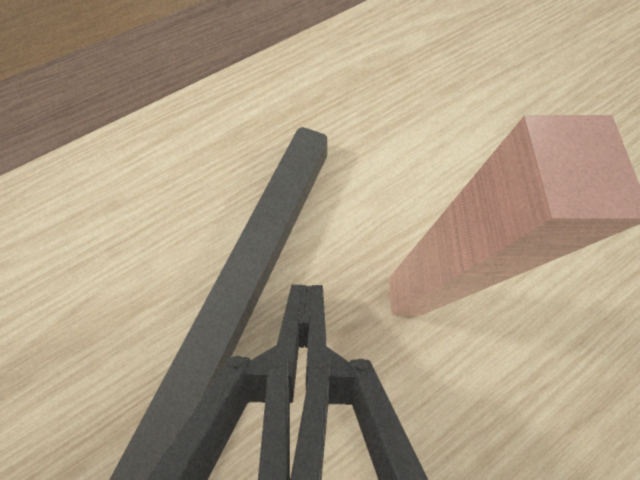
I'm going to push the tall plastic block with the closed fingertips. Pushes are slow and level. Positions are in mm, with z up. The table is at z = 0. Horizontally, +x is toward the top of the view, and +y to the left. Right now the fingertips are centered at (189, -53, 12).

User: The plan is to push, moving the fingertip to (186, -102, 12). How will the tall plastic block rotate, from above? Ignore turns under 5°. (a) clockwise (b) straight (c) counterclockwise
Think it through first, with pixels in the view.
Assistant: The push goes from (307, 297) to (404, 302).
In the view, it goes mostly right.
The center of mass is at (447, 264). Projected to the push's height, it's at (410, 291).
The push's line passes below the center of mass.
Pushing right, below the center of mass, turns it counterclockwise.
Answer: c

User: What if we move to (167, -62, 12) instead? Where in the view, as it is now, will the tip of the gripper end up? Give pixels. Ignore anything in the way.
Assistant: (326, 343)

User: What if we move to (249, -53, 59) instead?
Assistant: (304, 142)

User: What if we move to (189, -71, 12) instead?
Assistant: (343, 297)

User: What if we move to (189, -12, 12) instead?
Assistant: (229, 297)

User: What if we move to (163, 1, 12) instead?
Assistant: (197, 352)
